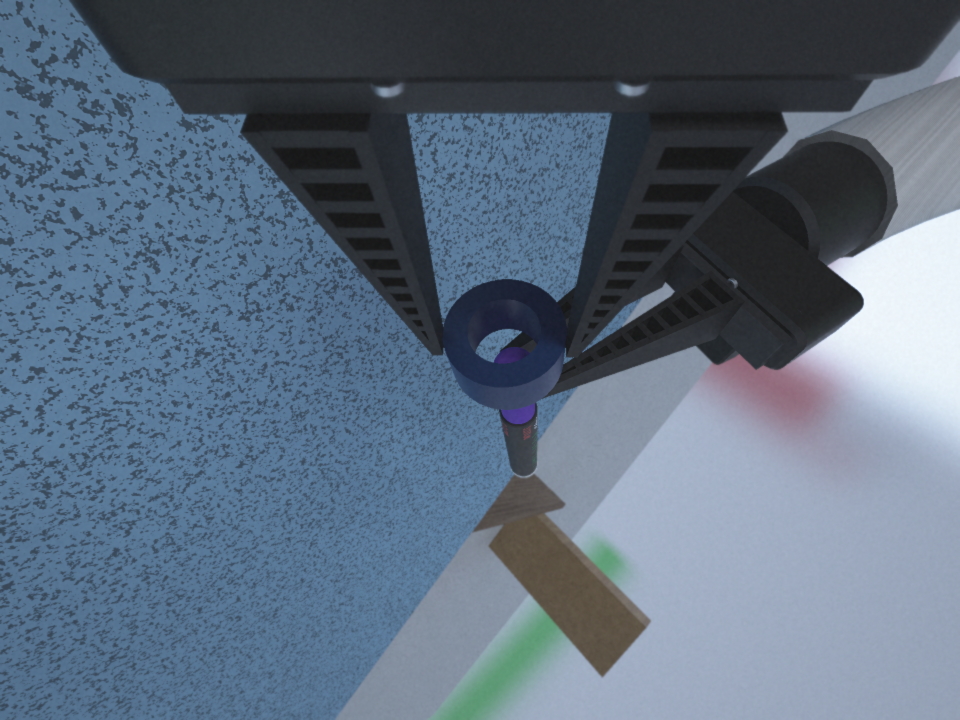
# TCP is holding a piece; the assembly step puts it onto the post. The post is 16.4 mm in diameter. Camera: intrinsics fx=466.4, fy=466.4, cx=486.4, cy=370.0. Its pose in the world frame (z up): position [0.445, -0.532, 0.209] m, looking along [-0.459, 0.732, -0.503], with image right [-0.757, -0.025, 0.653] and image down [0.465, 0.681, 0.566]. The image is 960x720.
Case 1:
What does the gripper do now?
It's lined up and straight, so guide it straight on.
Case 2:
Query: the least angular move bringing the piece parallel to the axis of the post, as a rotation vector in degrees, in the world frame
[0, 0, 0]
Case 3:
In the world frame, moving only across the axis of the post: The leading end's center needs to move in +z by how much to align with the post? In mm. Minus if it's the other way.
+1
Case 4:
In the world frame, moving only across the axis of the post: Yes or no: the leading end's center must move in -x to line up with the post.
Yes
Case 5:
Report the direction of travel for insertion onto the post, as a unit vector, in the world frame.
[-0.29, 0.95, -0.15]
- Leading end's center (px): (507, 357)
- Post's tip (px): (513, 363)
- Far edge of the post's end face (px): (512, 349)
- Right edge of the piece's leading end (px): (562, 351)
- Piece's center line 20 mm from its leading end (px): (503, 330)
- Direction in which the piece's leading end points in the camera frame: [0.09, 0.42, 0.90]
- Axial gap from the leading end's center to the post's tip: 6 mm
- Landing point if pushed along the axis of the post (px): (508, 365)
